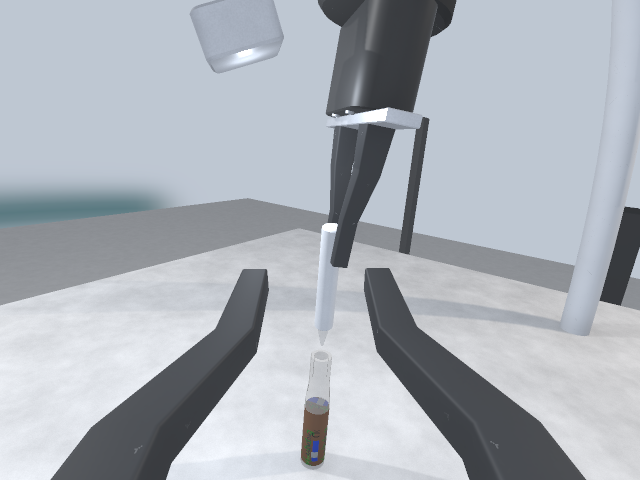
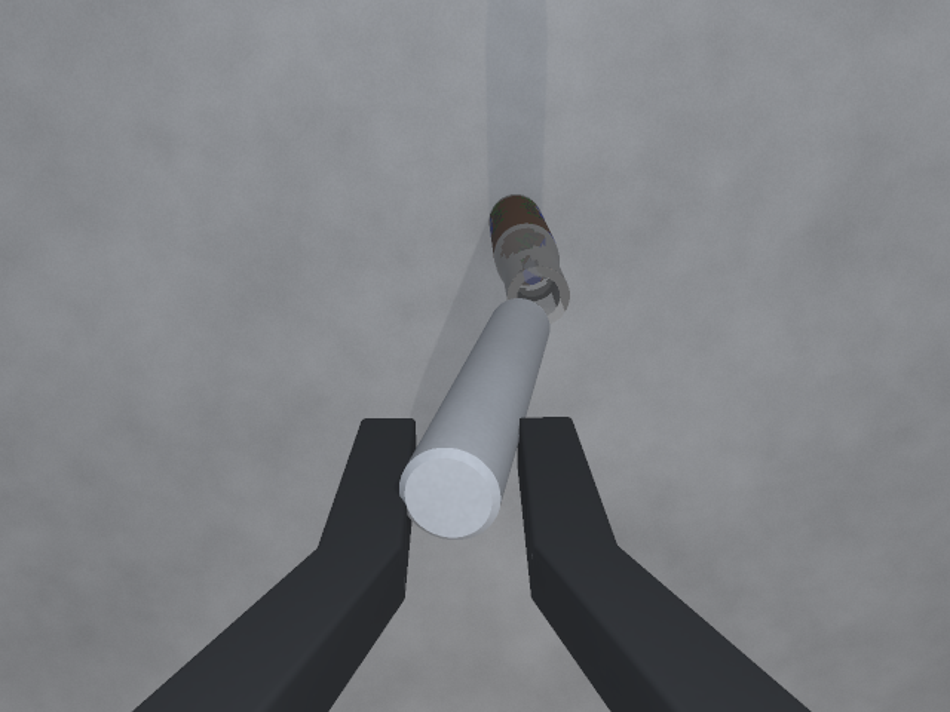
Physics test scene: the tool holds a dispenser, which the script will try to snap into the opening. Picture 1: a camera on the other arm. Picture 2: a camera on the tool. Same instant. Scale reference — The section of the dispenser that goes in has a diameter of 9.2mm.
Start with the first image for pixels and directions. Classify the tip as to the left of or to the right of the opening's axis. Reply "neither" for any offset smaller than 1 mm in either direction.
neither
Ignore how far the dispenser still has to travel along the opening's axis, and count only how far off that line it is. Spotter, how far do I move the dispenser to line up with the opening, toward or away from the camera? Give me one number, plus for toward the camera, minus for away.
-3.6 mm
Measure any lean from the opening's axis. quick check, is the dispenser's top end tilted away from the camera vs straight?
no
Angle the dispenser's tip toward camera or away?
toward
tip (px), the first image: (321, 345)
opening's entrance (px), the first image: (321, 355)
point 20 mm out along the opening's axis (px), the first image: (323, 332)
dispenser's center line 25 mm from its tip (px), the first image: (324, 318)
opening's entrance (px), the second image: (538, 297)
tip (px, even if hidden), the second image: (528, 305)
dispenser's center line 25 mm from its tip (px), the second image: (516, 334)
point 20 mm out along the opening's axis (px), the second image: (546, 321)
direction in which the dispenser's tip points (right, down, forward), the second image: [0.17, -0.32, 0.93]
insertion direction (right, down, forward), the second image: [-0.01, -0.36, 0.93]
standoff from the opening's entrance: 11.0 mm
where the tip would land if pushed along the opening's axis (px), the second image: (525, 292)
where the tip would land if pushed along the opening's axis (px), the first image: (320, 358)
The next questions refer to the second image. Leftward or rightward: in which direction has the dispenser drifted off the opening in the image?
Leftward
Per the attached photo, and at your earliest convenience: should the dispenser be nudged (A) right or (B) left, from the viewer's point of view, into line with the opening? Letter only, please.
A
